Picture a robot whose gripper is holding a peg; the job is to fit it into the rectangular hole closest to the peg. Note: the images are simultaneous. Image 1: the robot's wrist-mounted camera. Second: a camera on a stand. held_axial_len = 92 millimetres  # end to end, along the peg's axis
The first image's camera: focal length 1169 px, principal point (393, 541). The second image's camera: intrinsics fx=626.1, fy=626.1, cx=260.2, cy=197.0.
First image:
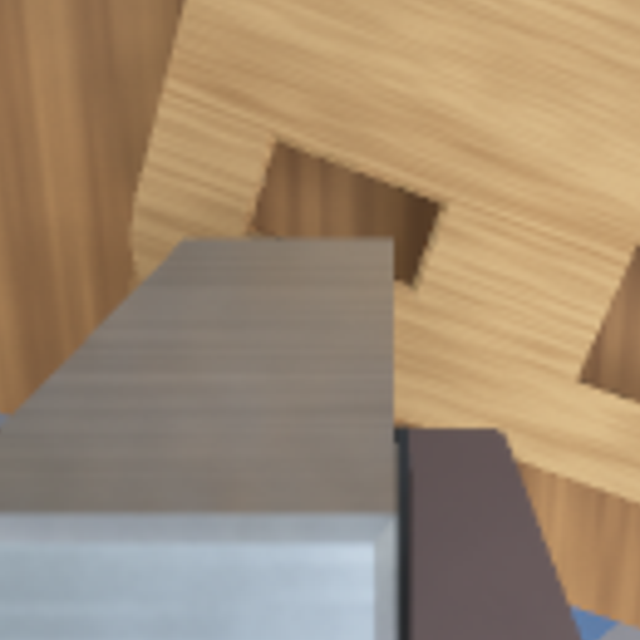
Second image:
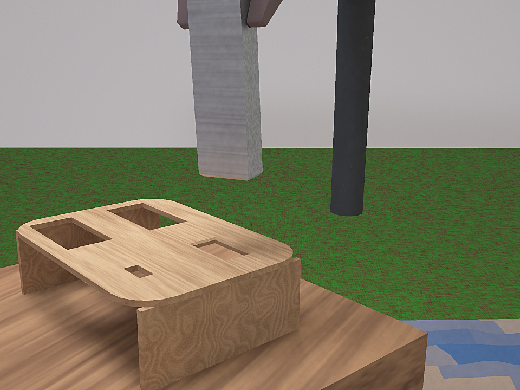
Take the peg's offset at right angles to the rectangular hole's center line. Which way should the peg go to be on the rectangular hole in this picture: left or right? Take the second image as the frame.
left

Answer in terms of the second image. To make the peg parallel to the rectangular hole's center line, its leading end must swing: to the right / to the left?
left

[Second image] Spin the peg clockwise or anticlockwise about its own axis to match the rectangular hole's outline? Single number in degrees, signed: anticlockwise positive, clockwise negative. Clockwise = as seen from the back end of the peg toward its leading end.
-20

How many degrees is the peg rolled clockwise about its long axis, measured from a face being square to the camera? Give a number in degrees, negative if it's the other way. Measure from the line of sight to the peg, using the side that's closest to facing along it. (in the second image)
32
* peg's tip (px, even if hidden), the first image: (292, 289)
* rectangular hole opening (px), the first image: (344, 217)
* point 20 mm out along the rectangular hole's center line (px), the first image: (333, 243)
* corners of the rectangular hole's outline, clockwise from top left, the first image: (274, 141), (442, 204), (411, 289), (247, 229)
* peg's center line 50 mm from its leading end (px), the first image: (247, 406)
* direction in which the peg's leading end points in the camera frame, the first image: [0.00, -0.41, 0.91]
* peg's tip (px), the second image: (230, 175)
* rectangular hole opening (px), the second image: (220, 248)
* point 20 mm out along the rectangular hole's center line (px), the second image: (220, 207)
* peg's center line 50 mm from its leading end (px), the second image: (224, 64)
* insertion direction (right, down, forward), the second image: [-0.01, 0.96, 0.27]
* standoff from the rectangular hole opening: 35 mm
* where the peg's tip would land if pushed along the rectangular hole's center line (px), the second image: (231, 248)
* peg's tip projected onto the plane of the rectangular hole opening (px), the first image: (318, 234)

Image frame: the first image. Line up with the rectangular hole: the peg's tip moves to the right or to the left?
right
